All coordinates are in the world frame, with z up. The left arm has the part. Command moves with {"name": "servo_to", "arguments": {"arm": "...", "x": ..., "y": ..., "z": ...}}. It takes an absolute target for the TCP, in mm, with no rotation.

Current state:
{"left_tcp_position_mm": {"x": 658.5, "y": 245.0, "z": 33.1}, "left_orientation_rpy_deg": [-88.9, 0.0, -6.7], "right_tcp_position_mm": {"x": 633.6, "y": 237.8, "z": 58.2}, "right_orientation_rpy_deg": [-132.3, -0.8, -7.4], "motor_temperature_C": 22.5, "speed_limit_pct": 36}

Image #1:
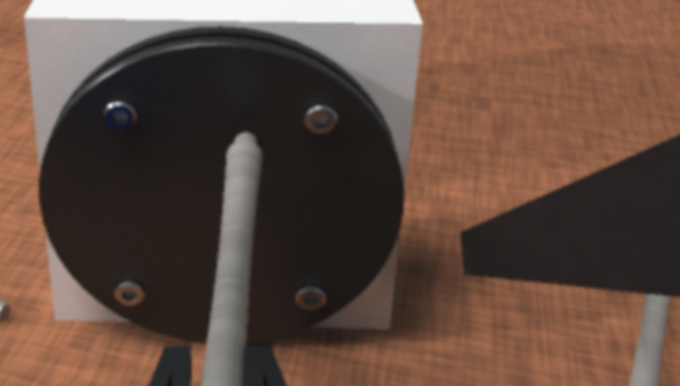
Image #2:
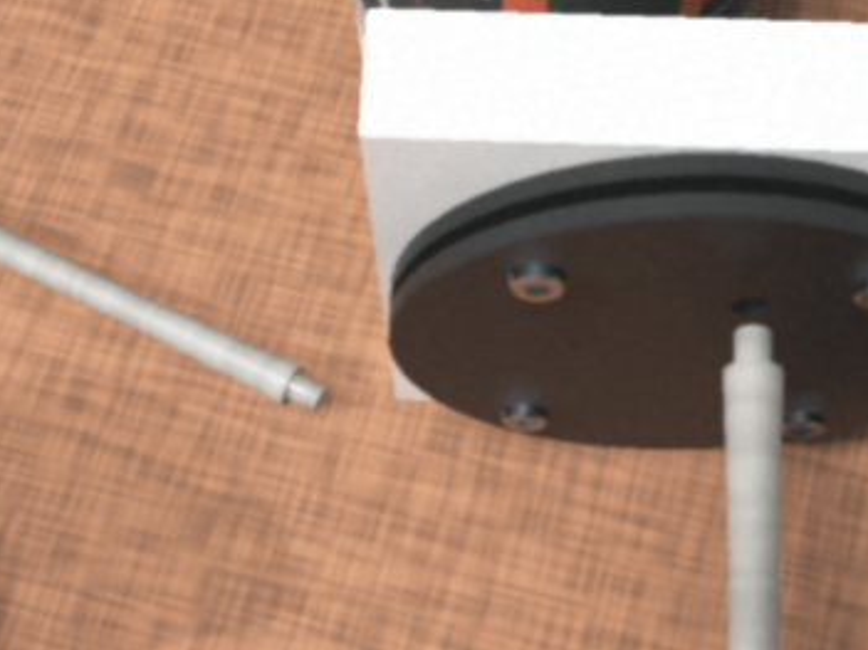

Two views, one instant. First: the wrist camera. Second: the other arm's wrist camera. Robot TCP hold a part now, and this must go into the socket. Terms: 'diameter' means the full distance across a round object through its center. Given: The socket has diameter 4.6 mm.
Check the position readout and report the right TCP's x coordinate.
633.6
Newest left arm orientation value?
[-88.9, 0.0, -6.7]
